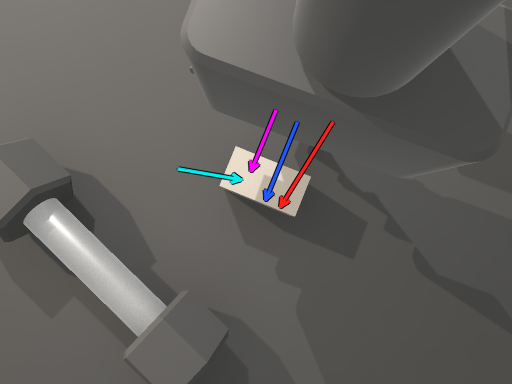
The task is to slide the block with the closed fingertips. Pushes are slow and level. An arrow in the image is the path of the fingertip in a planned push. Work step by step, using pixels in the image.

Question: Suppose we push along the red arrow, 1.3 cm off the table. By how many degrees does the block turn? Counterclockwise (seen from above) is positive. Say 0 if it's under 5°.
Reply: Center of mass: (264, 183)
Path: (332, 122) to (280, 206)
Looking along the push, its line passes 1.7 cm left of the center of mass.
Pushing on the left turns it clockwise.
Answer: -50
